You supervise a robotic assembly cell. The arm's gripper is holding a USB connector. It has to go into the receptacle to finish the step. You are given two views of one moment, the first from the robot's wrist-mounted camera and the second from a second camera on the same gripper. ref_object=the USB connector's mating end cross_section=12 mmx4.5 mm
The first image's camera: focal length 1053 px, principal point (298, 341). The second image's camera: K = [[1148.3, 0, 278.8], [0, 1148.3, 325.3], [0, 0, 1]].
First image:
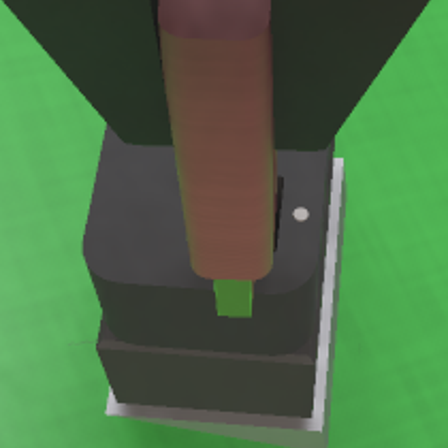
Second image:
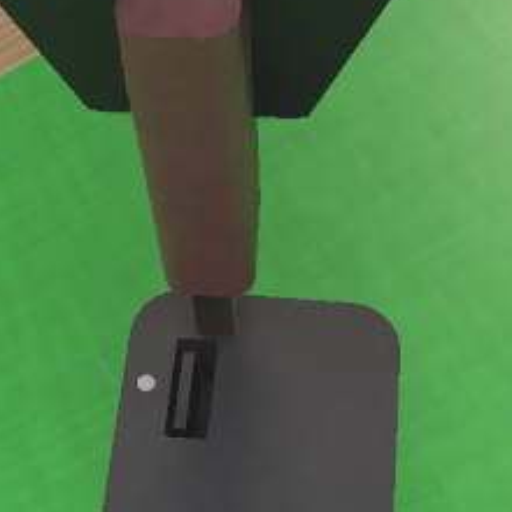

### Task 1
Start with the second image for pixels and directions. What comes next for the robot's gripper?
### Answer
Turn the USB connector 3° clockwise, as seen from its rear end. Shift the USB connector 4.6 mm left and 10.9 mm to the near side. Then slide it straight in.

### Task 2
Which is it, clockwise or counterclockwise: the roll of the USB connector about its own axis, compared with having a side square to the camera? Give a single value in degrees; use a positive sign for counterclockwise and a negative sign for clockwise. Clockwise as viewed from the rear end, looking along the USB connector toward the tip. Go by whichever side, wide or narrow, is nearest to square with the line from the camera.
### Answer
-9
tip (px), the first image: (237, 276)
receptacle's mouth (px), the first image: (262, 212)
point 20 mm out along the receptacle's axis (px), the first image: (258, 121)
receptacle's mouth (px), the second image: (191, 387)
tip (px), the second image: (219, 290)
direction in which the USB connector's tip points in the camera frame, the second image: [0.01, 0.45, 0.90]
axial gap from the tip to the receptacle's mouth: 2.4 mm
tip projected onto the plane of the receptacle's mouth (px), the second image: (220, 299)
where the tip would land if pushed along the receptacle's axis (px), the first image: (238, 285)

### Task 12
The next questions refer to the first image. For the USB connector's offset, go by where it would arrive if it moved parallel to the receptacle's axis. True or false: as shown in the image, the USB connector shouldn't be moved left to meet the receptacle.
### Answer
True

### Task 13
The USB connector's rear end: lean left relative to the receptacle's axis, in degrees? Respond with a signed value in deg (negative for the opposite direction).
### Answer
-1
